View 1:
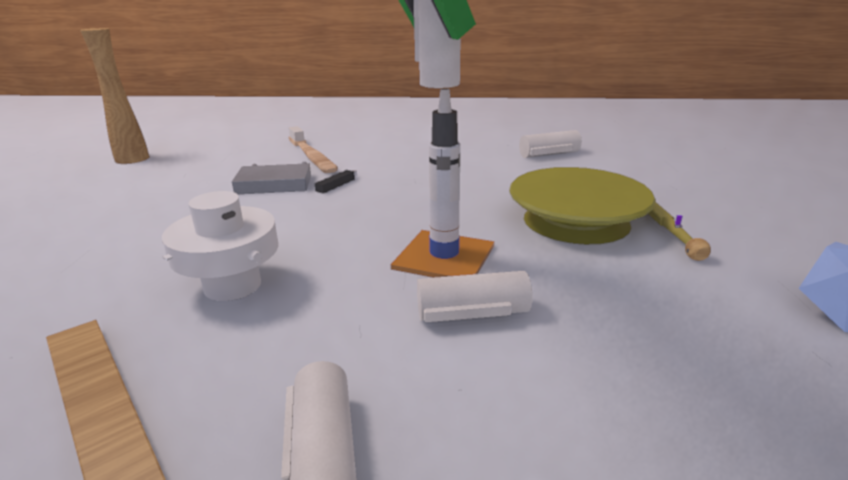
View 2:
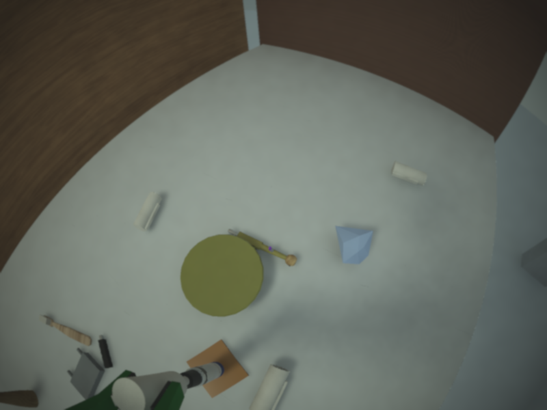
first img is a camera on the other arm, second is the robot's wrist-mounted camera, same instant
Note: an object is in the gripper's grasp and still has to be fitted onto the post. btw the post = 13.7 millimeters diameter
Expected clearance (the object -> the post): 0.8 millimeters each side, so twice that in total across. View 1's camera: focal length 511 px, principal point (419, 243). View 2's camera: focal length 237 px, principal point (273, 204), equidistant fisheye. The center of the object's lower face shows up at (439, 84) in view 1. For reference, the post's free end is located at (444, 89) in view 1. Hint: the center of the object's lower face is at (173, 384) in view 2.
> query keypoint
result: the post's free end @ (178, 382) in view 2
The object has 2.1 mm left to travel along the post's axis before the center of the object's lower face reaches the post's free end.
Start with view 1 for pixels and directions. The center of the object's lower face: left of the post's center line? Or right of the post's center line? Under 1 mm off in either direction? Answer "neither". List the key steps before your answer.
Leading end at (439, 84), post at (444, 89)
Gap along the axis ≈ 2.1 mm
Pushed straight on, it lands at (439, 88)
Its miss has a component of 5.1 px left
Scale that way ≈ 2.07 px/mm
Offset = 5.1 / 2.07 = 2.5 mm
Final answer: Left

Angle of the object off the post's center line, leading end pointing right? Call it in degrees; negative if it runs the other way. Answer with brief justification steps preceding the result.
Leading end at (439, 84)
20 mm back along its center line: (439, 39)
If it were straight, that would be at (439, 39)
The difference has a component of 0.0 px right
At about 2.16 px/mm, that's 0.0 / 2.16 = 0.0 mm
Its tail end leans asin(0.0 / 20) = 0° that way
Final answer: 0

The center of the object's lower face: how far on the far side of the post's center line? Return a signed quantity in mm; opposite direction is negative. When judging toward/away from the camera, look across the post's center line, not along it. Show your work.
View 1: leading end at (439, 84), post at (444, 89)
View 2: leading end at (173, 384), post at (178, 382)
Let g be the gap along the axis, d the offset away from view 1's camera, and s the offset to the right in view 1
s ≈ -2.4 mm
In view 1 it looks 2.3 mm out along the axis: 0.98 g + 0.19 d = 2.3
In view 2 it looks 0.1 mm across the axis (down is positive): -0.87 d - 0.5 s = 0.1
Solving: g = 2.1 mm, d = 1.3 mm
Final answer: 1.3

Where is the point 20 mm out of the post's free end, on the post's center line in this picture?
(445, 44)

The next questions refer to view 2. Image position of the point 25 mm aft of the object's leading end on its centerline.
(154, 390)

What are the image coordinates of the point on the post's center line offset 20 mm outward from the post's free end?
(164, 387)

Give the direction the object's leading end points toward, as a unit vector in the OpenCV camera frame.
[0.05, 0.53, 0.85]

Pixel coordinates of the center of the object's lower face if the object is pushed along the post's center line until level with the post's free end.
(175, 384)

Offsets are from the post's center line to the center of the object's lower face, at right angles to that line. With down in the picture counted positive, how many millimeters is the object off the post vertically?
1.4 mm

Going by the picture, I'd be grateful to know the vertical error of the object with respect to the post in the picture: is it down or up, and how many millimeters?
Down, 1.4 mm
